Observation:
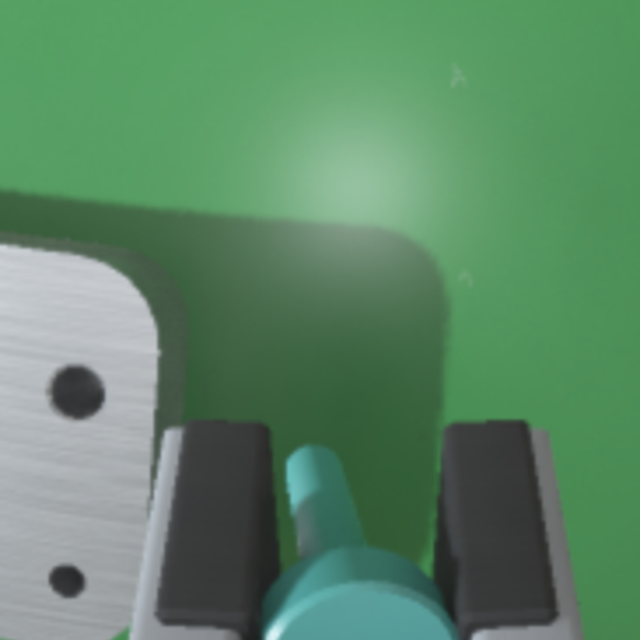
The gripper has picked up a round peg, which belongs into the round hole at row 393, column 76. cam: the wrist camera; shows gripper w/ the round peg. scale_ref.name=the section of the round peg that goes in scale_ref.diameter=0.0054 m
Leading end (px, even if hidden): (313, 467)
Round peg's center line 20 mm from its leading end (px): (332, 545)
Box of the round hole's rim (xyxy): [50, 367, 104, 420]
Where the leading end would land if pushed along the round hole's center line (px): (320, 425)

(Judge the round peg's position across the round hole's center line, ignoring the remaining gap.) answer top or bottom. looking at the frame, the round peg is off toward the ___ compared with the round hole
bottom

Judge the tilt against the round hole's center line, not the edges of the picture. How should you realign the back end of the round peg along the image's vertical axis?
Tilt it up

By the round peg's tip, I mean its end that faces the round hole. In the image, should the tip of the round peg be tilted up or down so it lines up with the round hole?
down

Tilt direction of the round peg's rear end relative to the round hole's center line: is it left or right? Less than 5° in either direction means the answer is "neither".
Right

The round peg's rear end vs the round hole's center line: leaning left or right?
Right

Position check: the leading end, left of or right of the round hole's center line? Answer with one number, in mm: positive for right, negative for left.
28.5

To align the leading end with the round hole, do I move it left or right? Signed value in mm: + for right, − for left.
-28.5
